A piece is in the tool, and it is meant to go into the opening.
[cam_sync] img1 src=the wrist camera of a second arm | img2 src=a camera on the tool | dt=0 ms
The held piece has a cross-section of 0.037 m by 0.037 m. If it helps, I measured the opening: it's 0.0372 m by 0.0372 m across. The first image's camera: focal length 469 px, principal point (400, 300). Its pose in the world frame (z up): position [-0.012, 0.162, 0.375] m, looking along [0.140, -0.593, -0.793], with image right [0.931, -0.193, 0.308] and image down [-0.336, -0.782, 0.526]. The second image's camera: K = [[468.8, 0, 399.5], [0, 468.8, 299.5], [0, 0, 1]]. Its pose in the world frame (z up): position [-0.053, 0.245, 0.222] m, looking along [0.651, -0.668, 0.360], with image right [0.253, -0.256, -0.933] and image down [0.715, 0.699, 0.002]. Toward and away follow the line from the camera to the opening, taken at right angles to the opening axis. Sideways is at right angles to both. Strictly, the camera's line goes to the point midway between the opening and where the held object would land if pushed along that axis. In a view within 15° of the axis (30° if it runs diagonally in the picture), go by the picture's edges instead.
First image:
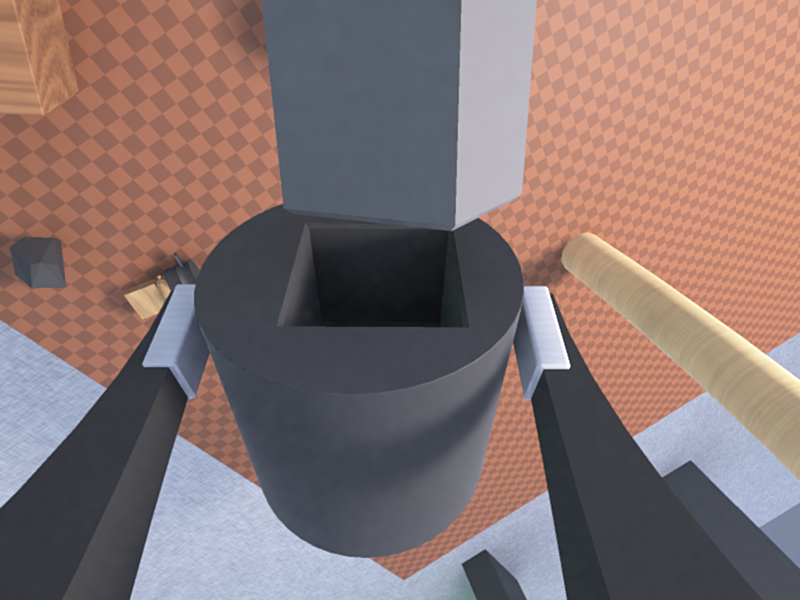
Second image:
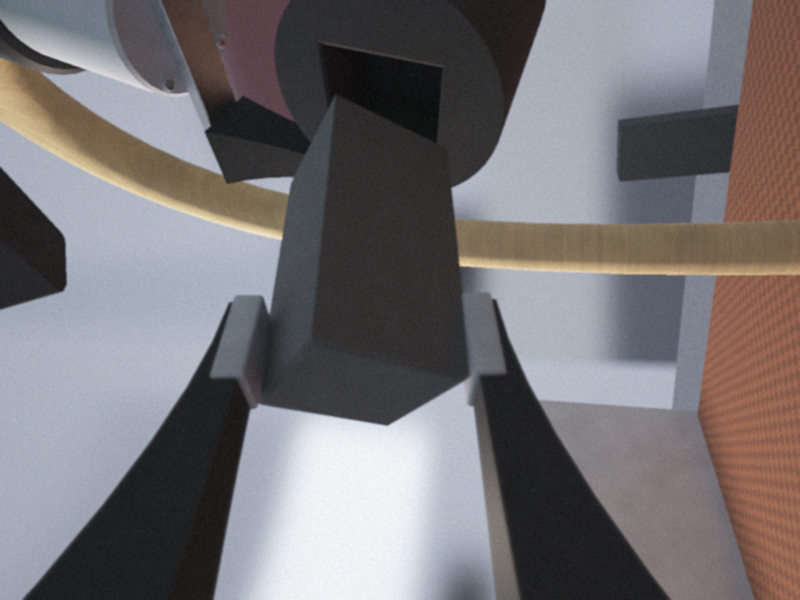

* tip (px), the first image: (410, 206)
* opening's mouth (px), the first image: (376, 268)
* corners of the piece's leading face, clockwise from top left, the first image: (292, 213), (383, 190), (514, 199), (451, 230)
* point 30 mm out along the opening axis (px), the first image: (372, 144)
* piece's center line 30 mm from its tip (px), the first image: (408, 47)
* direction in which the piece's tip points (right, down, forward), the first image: [0.02, 0.93, 0.36]
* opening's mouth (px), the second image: (382, 112)
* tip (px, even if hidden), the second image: (366, 164)
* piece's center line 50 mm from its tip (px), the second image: (361, 295)
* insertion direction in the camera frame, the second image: [0.33, -0.80, 0.50]
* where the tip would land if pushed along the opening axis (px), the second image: (384, 132)
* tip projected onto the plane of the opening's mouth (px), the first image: (408, 267)

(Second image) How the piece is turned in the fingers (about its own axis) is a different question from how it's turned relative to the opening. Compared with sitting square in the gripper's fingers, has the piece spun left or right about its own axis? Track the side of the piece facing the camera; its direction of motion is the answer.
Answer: right

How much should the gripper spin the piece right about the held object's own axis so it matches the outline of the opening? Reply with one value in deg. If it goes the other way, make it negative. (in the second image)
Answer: -30.0

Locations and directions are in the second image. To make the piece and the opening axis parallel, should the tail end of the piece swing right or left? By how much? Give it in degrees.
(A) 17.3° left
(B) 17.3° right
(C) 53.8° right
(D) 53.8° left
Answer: A

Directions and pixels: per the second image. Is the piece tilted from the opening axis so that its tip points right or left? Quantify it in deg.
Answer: left, 17.3°

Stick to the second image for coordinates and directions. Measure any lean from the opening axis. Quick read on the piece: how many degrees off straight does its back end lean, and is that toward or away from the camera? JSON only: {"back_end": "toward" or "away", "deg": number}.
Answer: {"back_end": "toward", "deg": 10.2}

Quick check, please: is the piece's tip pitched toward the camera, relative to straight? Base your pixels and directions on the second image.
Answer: No

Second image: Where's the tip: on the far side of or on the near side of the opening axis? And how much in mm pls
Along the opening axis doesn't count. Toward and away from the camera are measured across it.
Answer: far side, 7 mm

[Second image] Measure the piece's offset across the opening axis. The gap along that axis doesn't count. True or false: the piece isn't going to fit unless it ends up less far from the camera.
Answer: True

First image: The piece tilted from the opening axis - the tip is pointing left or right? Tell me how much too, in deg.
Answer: right, 1.2°

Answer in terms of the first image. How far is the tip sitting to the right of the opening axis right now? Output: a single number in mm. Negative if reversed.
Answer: 8

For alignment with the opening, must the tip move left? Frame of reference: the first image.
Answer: yes
